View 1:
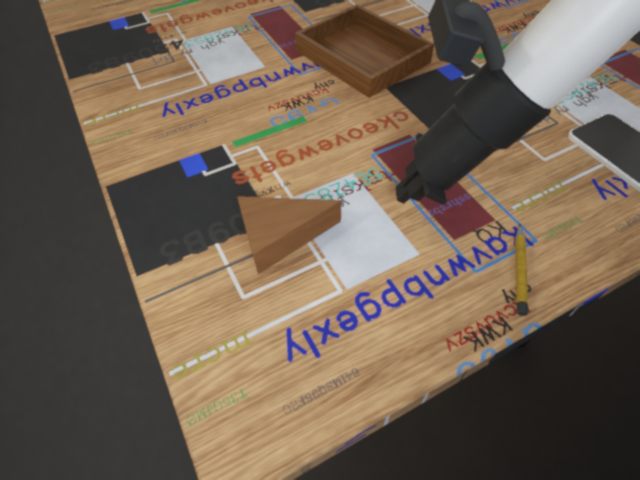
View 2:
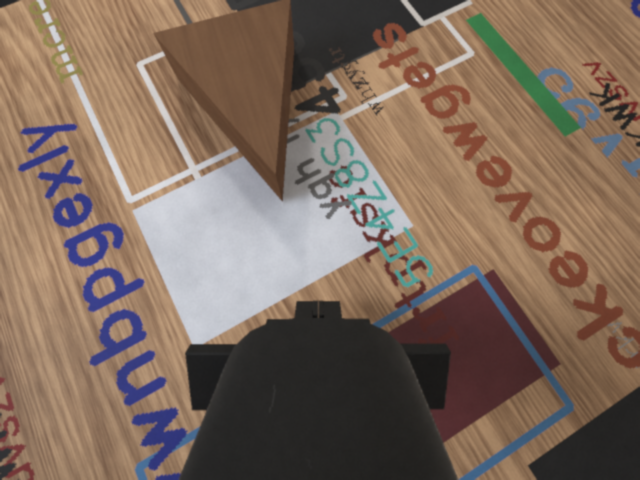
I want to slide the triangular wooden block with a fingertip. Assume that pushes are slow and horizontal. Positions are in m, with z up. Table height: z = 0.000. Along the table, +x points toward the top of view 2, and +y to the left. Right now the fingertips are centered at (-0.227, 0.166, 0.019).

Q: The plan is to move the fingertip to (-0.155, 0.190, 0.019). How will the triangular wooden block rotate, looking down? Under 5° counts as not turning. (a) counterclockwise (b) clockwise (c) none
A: c

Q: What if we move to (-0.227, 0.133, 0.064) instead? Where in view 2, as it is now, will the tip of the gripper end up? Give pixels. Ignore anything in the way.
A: (409, 297)
